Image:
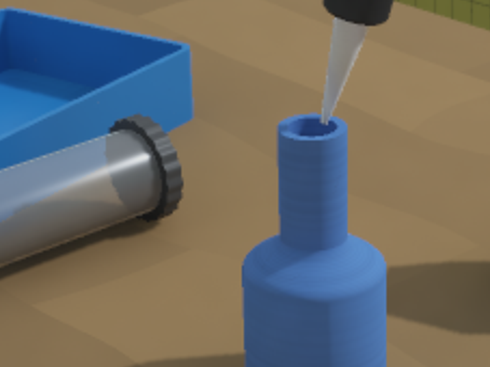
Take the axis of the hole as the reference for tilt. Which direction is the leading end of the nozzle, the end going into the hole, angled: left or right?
left

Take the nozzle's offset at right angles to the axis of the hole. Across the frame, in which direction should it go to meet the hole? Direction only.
left
